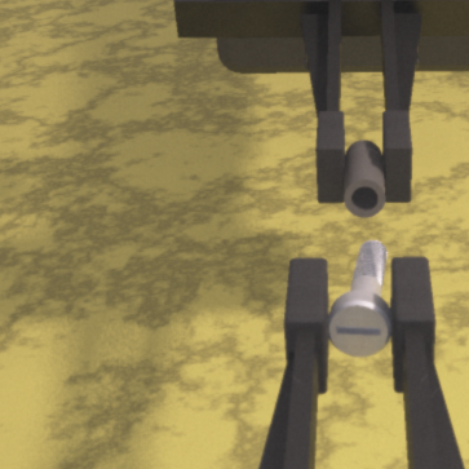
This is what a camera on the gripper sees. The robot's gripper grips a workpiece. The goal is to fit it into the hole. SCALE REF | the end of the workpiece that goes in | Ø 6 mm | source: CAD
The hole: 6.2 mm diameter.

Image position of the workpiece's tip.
(373, 252)

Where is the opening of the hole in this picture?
(364, 198)

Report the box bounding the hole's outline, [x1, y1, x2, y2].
[351, 186, 378, 211]

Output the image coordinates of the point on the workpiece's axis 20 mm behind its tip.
(364, 297)

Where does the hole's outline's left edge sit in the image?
(351, 199)

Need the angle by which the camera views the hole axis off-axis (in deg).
23°

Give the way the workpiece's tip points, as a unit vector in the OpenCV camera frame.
[0.08, -0.40, 0.91]

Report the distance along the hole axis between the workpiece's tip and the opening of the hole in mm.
28.3 mm

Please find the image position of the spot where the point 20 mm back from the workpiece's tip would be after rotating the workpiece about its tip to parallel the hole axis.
(375, 299)

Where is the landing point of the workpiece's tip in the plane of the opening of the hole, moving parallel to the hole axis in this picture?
(371, 198)

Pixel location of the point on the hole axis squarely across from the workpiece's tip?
(366, 252)

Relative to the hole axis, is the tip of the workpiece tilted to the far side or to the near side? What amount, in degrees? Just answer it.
far side, 1°

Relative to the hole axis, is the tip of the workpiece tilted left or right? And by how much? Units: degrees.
right, 5°

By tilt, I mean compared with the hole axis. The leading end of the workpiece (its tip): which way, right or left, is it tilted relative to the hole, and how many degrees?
Right, 5°

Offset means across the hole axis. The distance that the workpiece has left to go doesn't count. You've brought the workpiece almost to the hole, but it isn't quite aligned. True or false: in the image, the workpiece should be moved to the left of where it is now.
True

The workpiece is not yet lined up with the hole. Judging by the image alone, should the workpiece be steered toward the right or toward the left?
Toward the left
